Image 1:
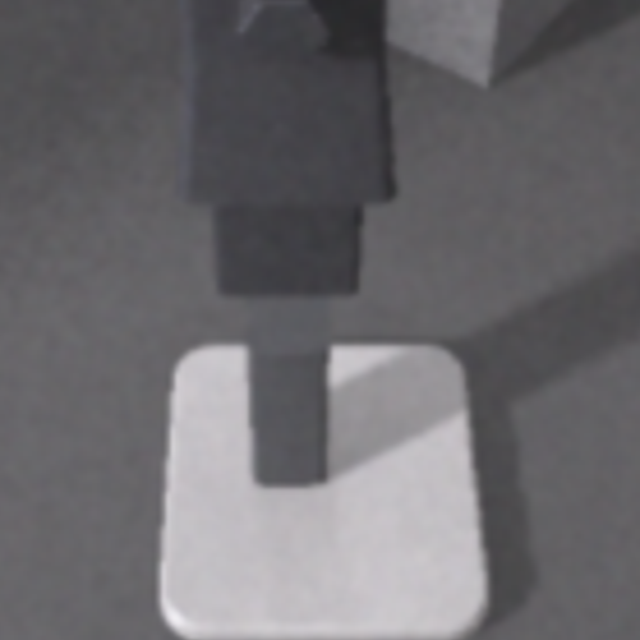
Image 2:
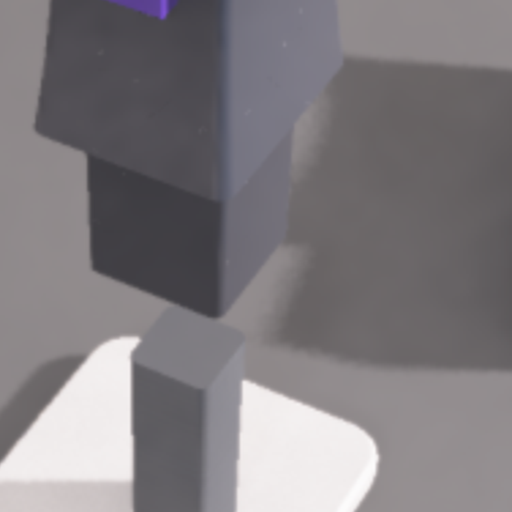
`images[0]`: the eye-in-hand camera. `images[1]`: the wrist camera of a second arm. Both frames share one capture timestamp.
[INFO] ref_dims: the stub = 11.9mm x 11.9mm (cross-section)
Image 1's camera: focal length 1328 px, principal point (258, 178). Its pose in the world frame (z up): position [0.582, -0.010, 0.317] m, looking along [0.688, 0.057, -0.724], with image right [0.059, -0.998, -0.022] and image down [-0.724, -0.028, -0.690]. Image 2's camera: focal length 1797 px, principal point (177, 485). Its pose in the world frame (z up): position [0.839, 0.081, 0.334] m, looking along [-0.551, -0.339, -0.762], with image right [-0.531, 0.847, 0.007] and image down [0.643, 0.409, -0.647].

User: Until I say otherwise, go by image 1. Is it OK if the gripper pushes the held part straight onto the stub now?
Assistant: Yes. It's lined up and straight, so push it straight on.
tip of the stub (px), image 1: (288, 319)
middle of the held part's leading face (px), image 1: (287, 243)
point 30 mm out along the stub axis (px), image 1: (286, 173)
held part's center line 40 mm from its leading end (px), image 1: (285, 8)
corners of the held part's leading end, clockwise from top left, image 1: (220, 192), (354, 192), (359, 297), (215, 298)
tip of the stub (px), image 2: (187, 346)
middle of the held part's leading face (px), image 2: (189, 251)
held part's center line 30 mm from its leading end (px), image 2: (192, 48)
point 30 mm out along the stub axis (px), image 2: (190, 165)
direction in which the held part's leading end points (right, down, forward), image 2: [-0.01, 0.65, 0.76]
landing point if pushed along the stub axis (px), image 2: (187, 346)
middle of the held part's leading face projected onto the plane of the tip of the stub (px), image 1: (288, 319)

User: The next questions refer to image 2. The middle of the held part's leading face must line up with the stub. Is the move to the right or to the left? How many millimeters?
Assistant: 0.0 mm
